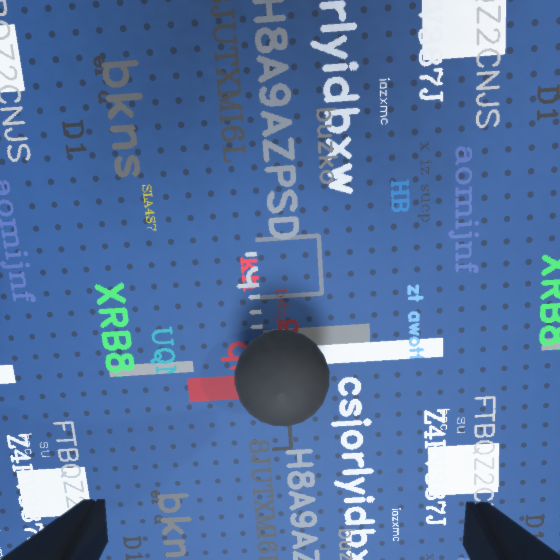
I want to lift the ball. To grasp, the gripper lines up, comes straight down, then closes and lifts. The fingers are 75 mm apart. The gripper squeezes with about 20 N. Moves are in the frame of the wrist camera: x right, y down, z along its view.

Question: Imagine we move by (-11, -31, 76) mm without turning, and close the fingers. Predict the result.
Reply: A finger catches its edge, and pushes it aside.

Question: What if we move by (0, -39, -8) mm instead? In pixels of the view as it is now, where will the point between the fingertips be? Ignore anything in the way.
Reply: (285, 339)

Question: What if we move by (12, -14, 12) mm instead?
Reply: (336, 438)

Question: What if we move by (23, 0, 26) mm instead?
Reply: (372, 473)

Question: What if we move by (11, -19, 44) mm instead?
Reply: (320, 386)

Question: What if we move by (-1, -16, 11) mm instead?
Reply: (279, 427)

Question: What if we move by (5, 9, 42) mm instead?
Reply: (299, 482)

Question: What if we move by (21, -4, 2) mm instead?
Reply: (381, 500)
